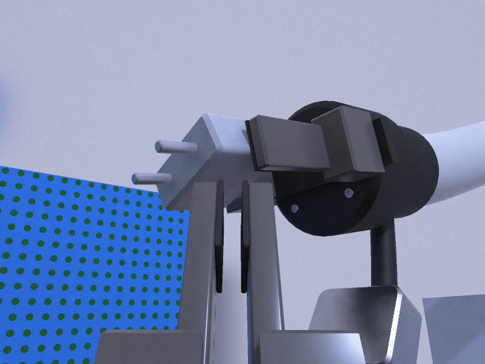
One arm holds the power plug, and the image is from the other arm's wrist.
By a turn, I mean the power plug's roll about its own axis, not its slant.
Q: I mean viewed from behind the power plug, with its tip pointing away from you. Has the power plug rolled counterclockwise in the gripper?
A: no

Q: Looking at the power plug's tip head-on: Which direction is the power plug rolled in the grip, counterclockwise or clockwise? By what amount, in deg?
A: counterclockwise, 19°

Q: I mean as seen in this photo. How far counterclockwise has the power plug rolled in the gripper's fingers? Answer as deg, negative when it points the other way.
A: 19

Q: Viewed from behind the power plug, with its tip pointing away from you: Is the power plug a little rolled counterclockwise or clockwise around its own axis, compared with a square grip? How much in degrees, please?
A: clockwise, 19°
